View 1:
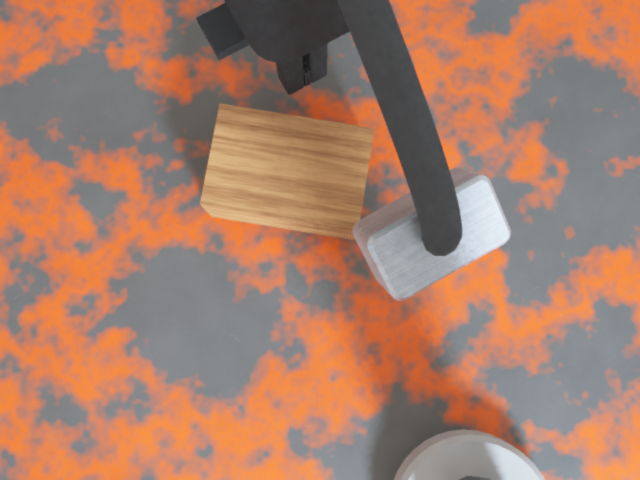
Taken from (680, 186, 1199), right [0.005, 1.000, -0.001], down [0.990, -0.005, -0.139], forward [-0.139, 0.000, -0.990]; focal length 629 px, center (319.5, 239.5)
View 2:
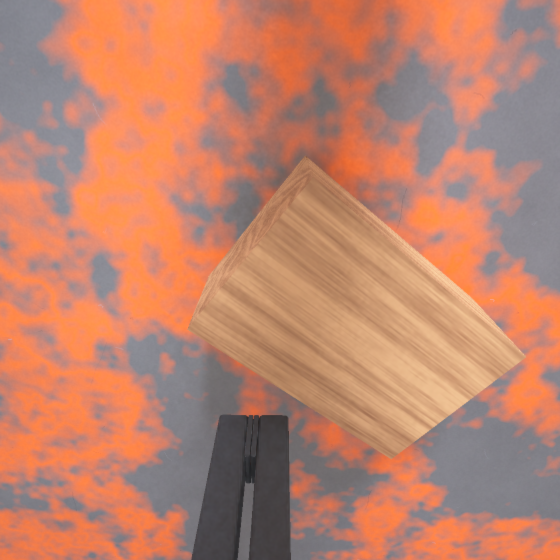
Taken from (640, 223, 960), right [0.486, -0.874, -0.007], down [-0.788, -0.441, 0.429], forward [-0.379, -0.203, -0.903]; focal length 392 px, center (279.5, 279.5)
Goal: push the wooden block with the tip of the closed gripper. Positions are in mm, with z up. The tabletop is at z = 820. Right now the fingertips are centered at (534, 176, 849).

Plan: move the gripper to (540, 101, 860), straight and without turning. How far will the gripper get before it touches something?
All the way

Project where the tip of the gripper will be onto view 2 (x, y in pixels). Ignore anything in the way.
(430, 509)

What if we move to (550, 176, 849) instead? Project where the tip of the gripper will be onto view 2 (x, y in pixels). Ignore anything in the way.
(274, 399)

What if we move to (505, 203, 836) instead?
(168, 426)
